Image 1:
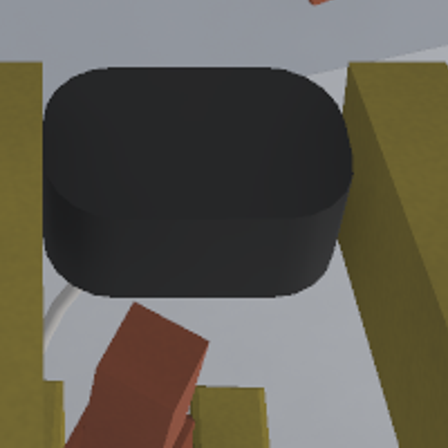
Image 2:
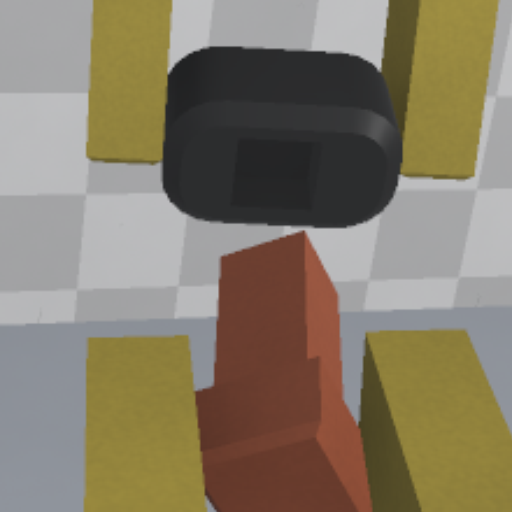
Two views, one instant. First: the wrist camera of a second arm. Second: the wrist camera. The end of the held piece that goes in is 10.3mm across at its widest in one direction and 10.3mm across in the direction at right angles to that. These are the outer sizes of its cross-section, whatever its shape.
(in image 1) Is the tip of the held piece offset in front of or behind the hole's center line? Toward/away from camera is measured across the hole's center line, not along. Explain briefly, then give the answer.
Image 1: tip at (153, 354), hole at (176, 233)
Image 2: tip at (279, 275), hole at (276, 174)
Let g be the gap along the axis, d the offset away from image 1's camera, and s the offset to the right in image 1
s ≈ -1.1 mm
In image 1 it looks 14.2 mm out along the axis: 0.57 g - 0.82 d - 0.01 s = 14.2
In image 2 it looks 11.5 mm out along the axis: 0.58 g + 0.81 d + 0.03 s = 11.5
Solving: g = 22.4 mm, d = -1.8 mm
Answer: in front
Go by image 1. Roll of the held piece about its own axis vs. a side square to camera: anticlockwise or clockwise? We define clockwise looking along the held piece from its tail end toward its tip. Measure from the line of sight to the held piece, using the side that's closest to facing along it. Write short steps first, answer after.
Across its tip, its midline runs from (115, 333) to (192, 375)
Square to the camera, that would run from (112, 341) to (195, 367)
So it's rolled about 12° anticlockwise
Answer: anticlockwise
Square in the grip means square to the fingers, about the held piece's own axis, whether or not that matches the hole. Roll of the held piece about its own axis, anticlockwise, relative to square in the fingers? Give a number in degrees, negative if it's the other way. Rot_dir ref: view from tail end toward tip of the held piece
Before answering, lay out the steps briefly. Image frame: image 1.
Across its tip, its midline runs from (115, 333) to (192, 375)
Square in the fingers, that would run from (110, 350) to (196, 358)
So it's rolled about 26° anticlockwise
Answer: +26
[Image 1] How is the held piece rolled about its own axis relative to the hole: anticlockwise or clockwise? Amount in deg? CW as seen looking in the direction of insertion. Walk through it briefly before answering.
Across its tip, its midline runs from (115, 333) to (192, 375)
Matched to the hole, that would run from (110, 352) to (196, 355)
So it's rolled about 29° anticlockwise
Answer: anticlockwise, 29°
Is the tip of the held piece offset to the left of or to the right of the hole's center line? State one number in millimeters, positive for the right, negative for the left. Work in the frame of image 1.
-1.1
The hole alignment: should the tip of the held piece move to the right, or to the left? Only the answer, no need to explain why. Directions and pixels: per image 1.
right
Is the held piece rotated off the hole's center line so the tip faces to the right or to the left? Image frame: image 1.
right
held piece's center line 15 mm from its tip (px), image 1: (138, 413)
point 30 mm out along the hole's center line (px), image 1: (159, 375)
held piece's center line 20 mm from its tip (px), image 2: (279, 403)
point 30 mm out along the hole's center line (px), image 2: (295, 332)
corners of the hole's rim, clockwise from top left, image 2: (238, 138), (322, 142), (312, 210), (230, 206)
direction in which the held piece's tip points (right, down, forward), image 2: [0.07, -0.57, 0.82]
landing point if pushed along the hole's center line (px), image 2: (266, 164)
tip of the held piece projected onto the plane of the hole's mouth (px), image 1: (165, 246)
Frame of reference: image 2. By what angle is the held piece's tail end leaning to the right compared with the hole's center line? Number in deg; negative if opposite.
-4
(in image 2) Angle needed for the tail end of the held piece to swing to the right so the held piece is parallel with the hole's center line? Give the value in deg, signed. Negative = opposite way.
+4
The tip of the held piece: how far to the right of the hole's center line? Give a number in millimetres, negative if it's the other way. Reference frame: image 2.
-1.0
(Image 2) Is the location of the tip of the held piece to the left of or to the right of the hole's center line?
left
